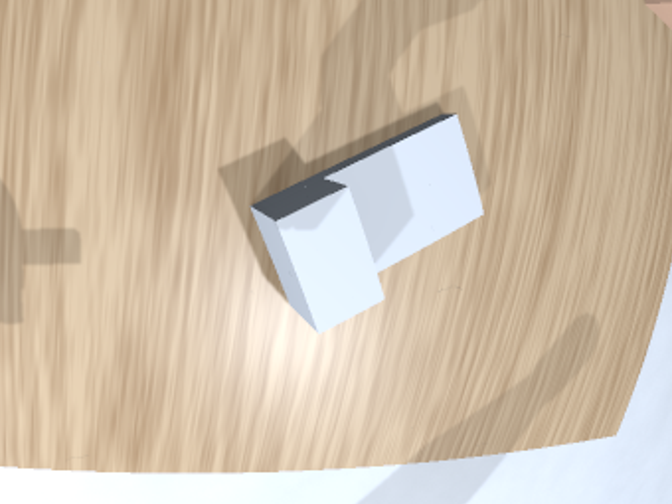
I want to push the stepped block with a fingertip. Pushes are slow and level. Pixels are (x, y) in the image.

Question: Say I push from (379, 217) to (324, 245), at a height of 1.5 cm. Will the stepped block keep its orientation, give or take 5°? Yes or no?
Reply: Yes

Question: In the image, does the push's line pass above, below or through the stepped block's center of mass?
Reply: Through it
